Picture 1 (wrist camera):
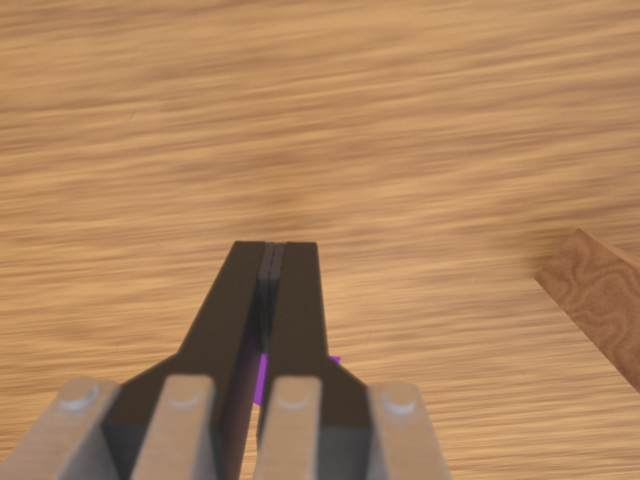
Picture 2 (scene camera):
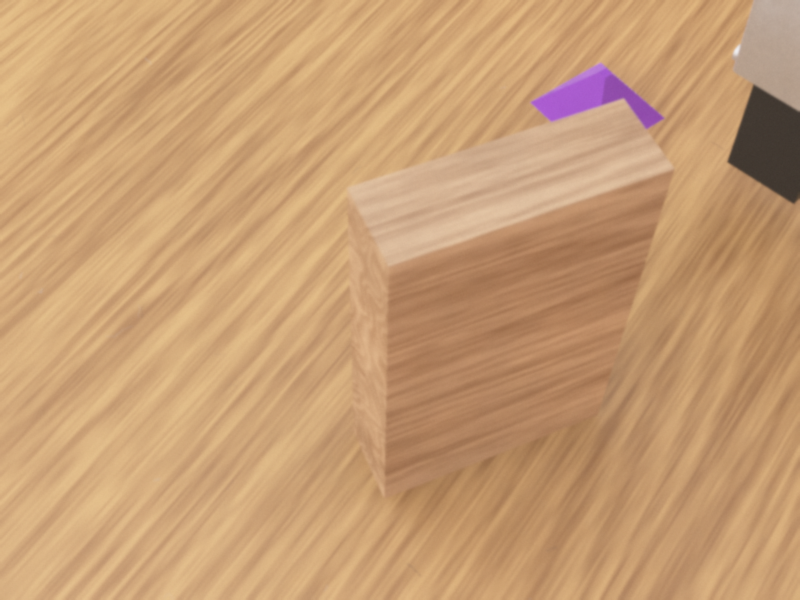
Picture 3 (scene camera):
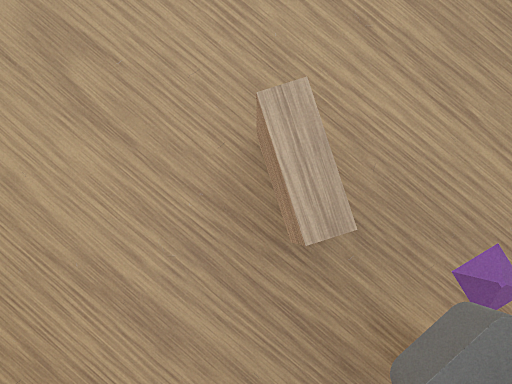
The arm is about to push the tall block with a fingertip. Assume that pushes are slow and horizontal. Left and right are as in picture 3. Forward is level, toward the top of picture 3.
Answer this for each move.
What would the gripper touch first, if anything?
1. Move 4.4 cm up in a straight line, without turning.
Nothing
